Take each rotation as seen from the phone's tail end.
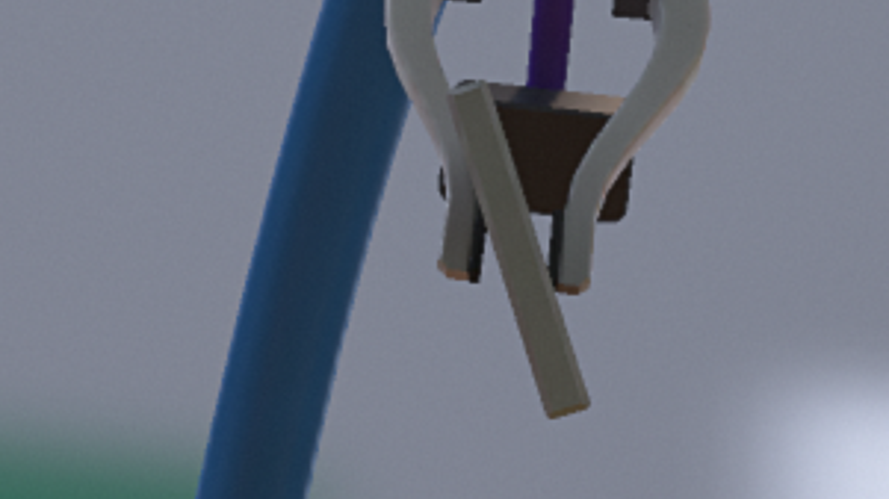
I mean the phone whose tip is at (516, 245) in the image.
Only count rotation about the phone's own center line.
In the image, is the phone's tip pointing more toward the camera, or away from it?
toward
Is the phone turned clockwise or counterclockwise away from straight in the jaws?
clockwise
